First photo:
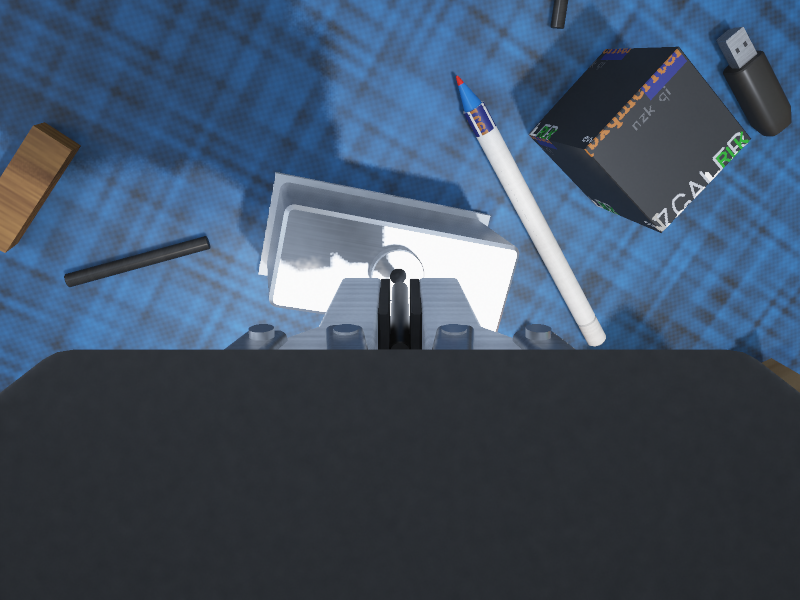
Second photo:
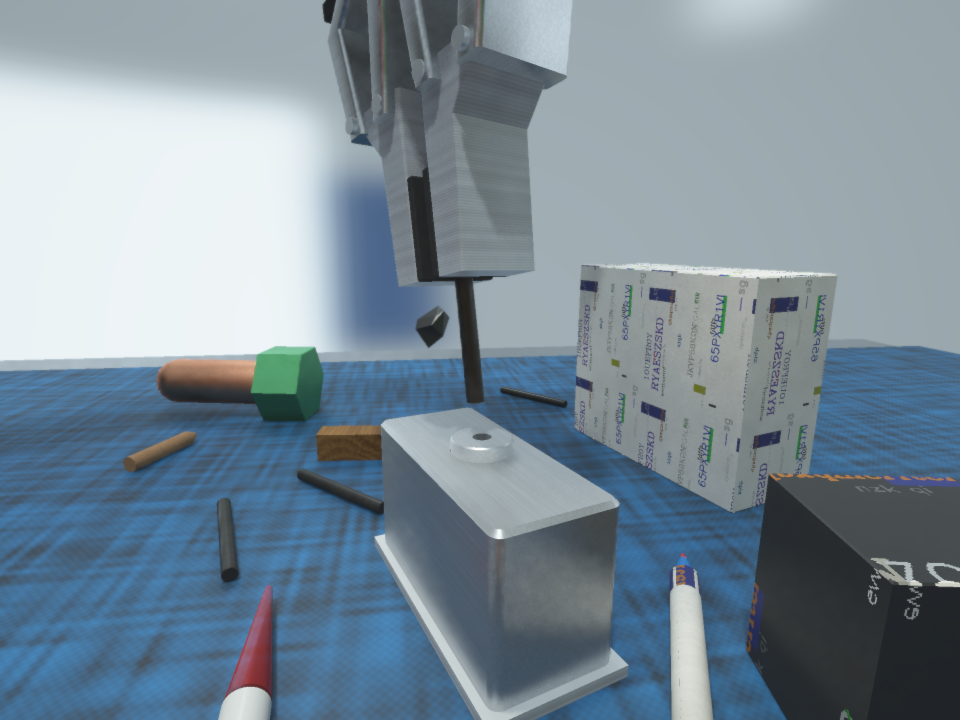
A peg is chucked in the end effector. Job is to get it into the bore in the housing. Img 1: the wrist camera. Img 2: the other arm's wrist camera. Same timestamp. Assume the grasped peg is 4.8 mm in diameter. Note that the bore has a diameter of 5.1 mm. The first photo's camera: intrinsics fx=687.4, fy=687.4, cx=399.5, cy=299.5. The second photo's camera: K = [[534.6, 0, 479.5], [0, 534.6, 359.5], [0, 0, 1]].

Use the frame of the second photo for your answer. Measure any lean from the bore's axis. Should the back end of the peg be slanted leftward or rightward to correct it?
It should be slanted rightward.
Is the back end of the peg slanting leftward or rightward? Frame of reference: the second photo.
It slants leftward.
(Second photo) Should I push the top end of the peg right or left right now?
Right
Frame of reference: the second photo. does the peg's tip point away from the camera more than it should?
no
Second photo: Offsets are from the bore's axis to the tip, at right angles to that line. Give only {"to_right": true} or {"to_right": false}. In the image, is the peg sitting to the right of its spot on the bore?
{"to_right": false}
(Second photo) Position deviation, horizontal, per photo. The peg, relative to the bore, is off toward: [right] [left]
Left
